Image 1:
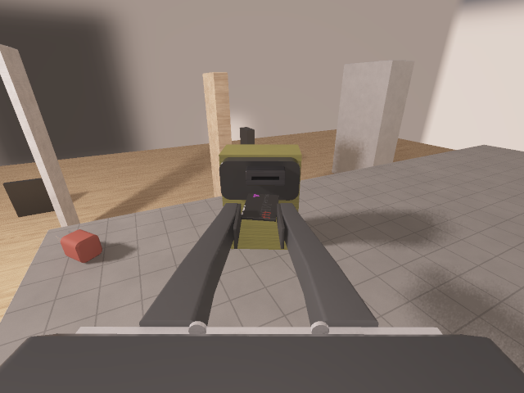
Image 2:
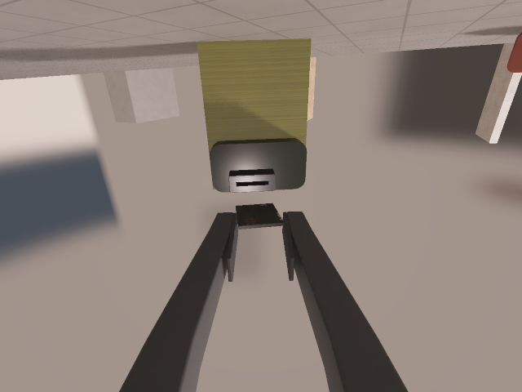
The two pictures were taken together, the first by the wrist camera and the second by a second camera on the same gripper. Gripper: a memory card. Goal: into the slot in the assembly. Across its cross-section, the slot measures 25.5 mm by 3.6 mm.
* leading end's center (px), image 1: [263, 195]
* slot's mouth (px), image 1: [265, 178]
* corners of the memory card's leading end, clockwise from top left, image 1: [248, 193], [279, 195], [279, 197], [248, 195]
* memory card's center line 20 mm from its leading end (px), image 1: [260, 209]
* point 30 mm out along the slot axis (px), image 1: [264, 191]
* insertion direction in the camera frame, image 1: [0.05, -0.42, 0.90]
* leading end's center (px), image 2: [254, 205]
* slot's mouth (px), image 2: [252, 183]
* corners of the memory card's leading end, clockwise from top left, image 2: [235, 205], [272, 202], [272, 206], [235, 208]
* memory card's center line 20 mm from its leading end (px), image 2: [258, 217]
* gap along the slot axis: 39.0 mm
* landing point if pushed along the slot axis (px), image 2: [252, 184]
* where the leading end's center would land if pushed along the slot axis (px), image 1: [265, 177]
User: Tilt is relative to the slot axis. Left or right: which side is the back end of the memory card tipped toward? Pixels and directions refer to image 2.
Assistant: Right
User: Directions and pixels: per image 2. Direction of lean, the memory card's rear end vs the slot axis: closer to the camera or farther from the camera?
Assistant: closer
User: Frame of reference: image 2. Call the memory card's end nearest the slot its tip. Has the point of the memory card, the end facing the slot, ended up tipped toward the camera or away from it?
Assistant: Away from it
